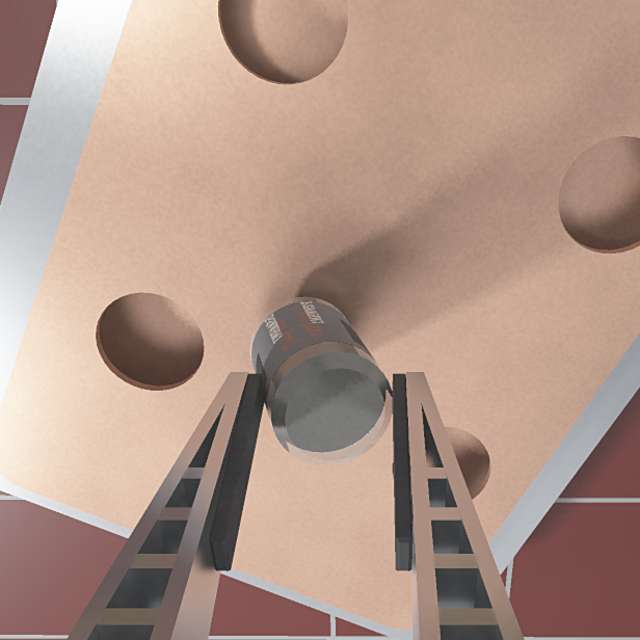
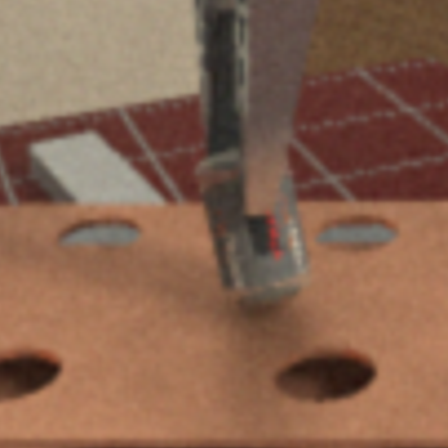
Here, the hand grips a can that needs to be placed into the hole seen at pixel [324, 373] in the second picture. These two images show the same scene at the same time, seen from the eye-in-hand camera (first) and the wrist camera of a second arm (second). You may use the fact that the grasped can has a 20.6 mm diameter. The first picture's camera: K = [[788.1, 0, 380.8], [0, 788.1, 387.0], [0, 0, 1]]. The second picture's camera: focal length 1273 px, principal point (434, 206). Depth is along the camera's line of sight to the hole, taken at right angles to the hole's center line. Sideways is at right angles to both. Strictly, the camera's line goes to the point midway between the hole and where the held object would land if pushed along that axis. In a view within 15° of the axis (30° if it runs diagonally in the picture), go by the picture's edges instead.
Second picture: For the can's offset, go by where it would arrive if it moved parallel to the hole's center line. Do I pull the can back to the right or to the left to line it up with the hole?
right
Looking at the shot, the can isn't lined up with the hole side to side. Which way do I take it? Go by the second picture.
Right
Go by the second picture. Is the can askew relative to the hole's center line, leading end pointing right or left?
right
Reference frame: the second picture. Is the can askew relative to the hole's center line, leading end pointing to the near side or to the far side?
near side
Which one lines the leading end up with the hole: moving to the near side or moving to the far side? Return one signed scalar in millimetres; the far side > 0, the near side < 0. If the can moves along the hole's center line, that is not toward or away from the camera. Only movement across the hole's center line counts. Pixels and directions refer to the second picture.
-29
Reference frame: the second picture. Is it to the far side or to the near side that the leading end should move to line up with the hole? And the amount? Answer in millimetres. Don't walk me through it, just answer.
near side, 29 mm
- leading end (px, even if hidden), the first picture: (300, 343)
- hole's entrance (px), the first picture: (150, 343)
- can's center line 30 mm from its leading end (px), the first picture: (331, 406)
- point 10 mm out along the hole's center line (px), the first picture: (136, 364)
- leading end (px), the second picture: (270, 296)
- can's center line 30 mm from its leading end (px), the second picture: (242, 168)
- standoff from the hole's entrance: 4 mm
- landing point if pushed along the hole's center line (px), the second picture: (271, 310)
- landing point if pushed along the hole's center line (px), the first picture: (302, 335)
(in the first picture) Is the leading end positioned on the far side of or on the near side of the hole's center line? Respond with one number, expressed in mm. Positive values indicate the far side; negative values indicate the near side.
-15
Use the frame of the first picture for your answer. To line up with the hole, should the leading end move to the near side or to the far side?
far side
